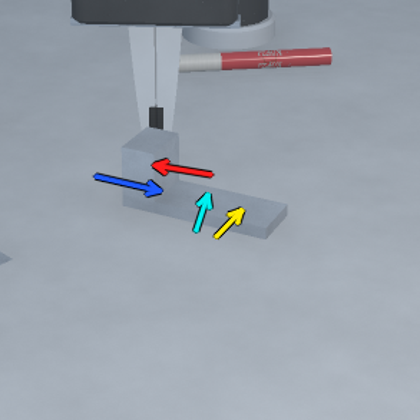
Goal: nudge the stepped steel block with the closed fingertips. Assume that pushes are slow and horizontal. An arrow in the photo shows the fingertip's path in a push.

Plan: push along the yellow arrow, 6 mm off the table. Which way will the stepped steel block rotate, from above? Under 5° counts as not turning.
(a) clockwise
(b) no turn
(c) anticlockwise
c
